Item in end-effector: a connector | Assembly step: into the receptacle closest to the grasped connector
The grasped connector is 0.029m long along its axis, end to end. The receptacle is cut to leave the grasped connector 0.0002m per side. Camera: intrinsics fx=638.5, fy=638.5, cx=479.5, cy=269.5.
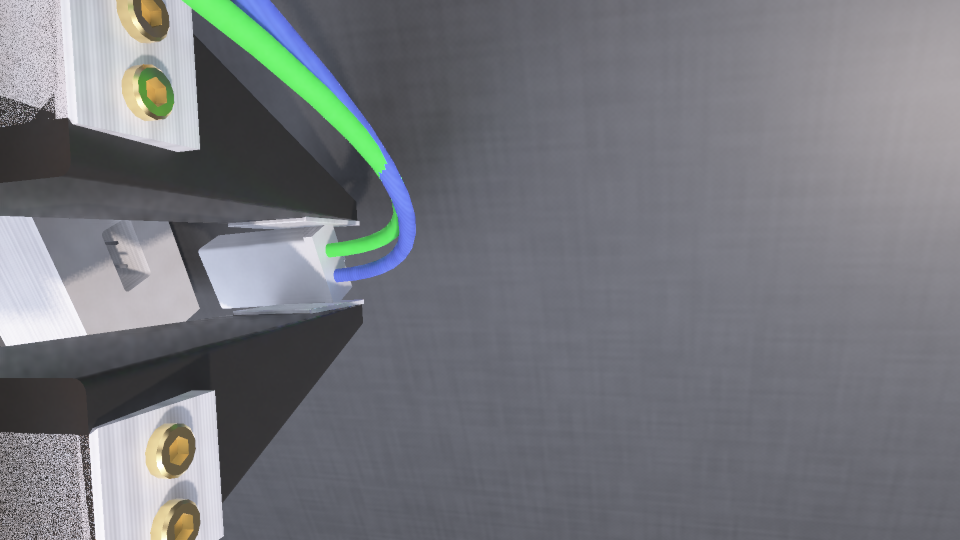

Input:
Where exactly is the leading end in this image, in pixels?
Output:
[220, 272]
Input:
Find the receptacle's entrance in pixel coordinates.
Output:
[127, 254]
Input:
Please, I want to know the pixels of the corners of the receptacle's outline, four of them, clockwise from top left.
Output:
[100, 232], [128, 215], [151, 274], [126, 293]
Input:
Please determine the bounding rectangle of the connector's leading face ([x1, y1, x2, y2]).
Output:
[196, 234, 242, 310]
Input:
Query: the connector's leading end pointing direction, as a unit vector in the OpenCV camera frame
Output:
[-0.95, 0.07, 0.29]
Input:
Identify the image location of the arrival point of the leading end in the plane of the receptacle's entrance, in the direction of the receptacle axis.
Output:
[136, 269]
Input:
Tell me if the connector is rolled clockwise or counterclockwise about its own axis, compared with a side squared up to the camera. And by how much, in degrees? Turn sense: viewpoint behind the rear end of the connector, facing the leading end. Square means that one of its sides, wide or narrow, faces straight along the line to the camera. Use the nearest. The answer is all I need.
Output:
counterclockwise, 24.4°
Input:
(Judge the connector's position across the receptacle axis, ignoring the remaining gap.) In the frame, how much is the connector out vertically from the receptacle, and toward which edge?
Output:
3.5 mm, toward the bottom edge
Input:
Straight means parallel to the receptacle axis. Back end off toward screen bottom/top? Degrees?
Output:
Toward screen top, 5.1°
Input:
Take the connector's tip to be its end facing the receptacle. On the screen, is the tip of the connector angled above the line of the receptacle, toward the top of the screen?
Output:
No
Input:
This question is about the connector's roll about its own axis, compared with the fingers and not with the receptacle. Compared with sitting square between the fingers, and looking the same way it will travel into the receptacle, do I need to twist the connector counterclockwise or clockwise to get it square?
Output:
clockwise
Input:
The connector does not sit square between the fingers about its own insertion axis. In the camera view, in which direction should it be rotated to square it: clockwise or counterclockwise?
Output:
Clockwise
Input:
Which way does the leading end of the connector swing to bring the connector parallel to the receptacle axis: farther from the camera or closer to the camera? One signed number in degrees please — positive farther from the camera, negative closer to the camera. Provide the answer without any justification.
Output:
-3.1
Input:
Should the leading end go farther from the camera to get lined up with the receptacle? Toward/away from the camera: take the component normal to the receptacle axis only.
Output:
no
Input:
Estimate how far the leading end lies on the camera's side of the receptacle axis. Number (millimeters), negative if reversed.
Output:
-2.8
